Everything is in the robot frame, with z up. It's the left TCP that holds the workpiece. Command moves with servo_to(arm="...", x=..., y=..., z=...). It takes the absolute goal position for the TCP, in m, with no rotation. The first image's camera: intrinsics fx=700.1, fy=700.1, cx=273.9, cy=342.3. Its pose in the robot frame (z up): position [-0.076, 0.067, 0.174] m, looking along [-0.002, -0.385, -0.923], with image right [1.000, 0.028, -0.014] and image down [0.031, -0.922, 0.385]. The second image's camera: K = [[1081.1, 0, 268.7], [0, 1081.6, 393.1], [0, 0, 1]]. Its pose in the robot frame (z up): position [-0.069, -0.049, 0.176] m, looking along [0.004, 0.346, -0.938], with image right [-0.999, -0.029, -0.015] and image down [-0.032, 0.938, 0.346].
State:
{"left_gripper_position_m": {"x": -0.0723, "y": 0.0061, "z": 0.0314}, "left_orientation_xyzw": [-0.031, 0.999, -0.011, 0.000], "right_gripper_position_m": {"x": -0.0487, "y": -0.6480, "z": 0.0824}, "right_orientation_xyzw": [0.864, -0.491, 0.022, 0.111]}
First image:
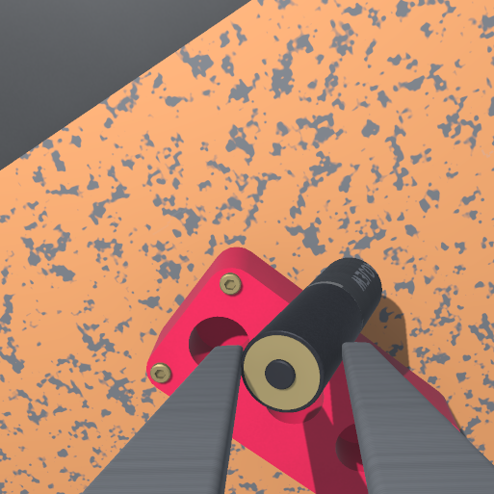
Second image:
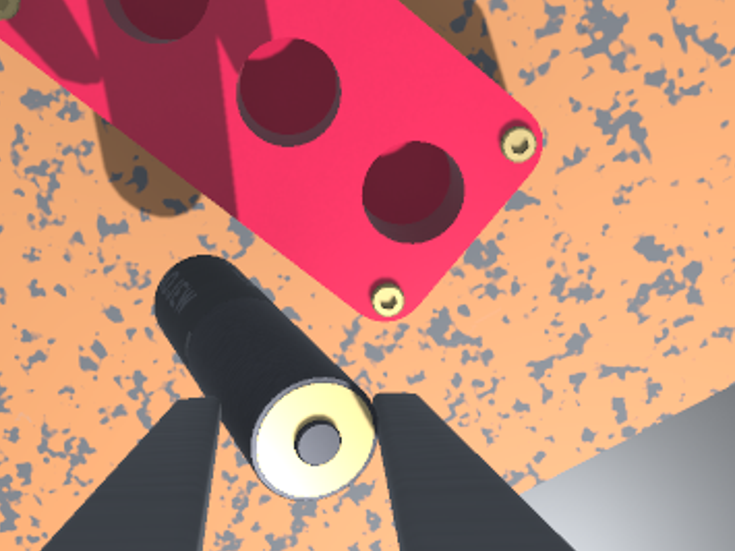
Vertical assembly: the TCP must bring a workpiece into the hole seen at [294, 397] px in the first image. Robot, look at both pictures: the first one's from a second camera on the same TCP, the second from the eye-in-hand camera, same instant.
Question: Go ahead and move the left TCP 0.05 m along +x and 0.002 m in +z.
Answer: servo_to(arm="left", x=-0.0223, y=0.0061, z=0.0334)
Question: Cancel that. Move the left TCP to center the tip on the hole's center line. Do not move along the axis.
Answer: servo_to(arm="left", x=-0.0871, y=-0.0317, z=0.0314)
